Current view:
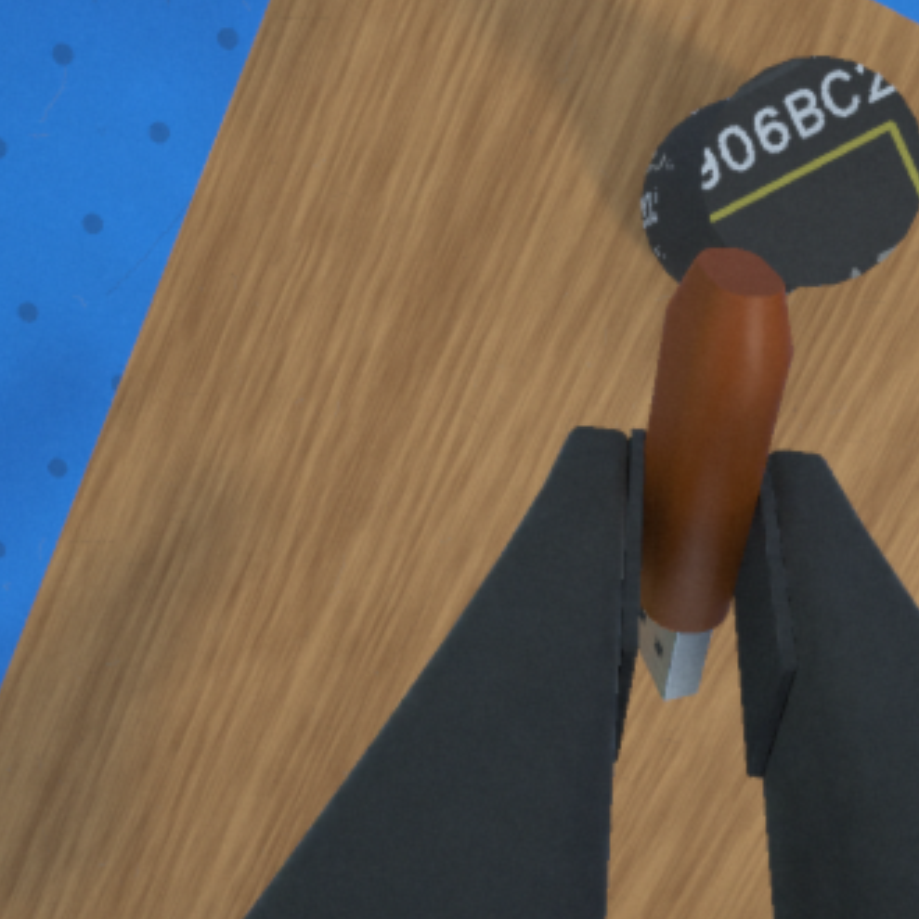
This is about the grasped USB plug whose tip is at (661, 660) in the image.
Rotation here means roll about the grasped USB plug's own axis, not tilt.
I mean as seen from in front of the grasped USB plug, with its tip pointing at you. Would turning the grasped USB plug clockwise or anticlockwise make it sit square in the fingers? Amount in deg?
22.6° anticlockwise

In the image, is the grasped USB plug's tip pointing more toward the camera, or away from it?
Away

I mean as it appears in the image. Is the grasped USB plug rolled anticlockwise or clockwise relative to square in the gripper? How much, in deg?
22.6° anticlockwise
